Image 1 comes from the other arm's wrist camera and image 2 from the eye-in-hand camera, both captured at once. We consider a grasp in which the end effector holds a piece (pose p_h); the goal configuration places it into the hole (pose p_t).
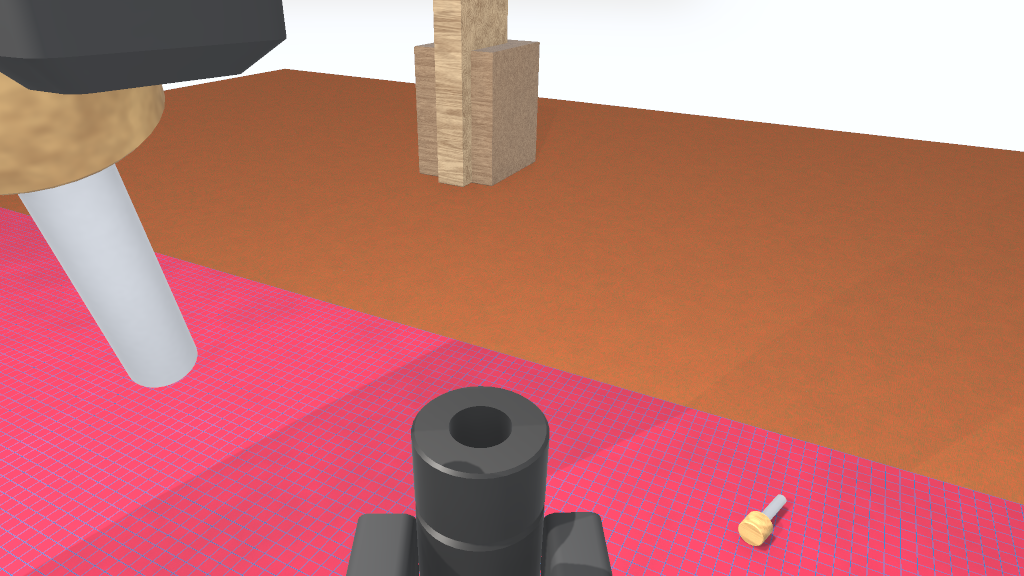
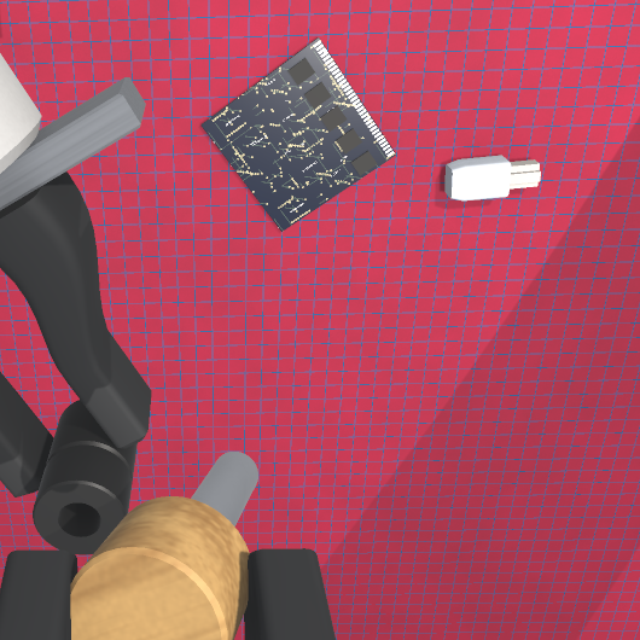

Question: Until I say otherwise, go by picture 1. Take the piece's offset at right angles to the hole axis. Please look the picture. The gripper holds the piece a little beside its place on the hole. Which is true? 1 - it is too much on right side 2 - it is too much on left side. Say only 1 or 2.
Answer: 2
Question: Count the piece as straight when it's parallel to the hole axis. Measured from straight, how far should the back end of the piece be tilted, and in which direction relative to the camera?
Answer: 21.6°, away from the camera
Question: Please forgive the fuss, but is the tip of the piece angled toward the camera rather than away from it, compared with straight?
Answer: No
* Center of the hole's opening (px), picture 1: (480, 426)
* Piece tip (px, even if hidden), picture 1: (165, 364)
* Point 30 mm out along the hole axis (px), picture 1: (481, 188)
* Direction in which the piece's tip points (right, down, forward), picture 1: [-0.10, 0.64, 0.77]
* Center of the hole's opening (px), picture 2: (79, 520)
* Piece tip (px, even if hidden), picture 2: (237, 471)
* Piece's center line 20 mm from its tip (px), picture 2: (204, 525)
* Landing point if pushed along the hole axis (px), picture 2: (235, 427)
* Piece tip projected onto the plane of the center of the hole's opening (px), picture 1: (188, 448)
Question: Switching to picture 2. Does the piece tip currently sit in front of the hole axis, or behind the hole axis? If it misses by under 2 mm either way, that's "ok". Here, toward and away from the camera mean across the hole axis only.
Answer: In front
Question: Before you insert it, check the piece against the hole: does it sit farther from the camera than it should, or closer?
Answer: Closer
